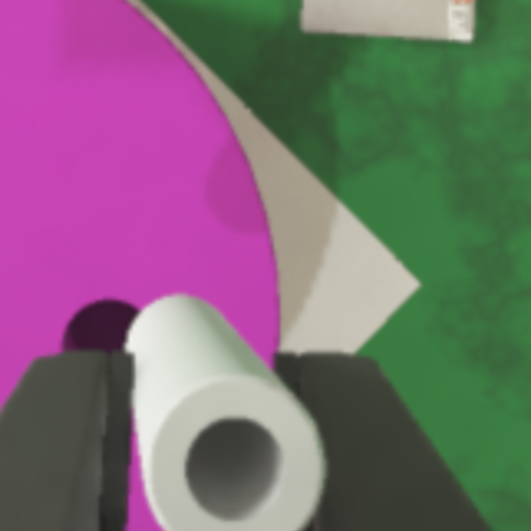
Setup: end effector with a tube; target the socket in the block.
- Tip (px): (180, 350)
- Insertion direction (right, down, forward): [-0.03, 0.13, 0.99]
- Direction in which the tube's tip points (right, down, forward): [-0.06, 0.17, 0.98]
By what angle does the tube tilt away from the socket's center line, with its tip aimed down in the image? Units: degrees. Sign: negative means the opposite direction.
2.5
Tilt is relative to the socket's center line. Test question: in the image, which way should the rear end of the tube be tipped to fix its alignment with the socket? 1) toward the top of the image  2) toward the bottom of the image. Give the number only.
2
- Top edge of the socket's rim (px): (109, 298)
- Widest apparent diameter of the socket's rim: 99 px
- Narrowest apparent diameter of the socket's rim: 96 px
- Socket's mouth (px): (109, 348)
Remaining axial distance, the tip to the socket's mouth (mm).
Can't tell exactly when looking along the axis: about 17 to 36 mm. A look from the side would help.
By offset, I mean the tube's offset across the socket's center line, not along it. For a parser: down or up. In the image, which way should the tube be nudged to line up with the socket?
down
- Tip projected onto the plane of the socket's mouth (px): (175, 314)
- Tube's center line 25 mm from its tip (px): (195, 382)
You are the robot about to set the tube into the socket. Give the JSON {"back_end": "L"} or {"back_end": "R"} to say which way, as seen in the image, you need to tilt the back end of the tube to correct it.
{"back_end": "L"}
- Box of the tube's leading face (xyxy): [127, 295, 232, 405]
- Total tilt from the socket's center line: 3.1 deg
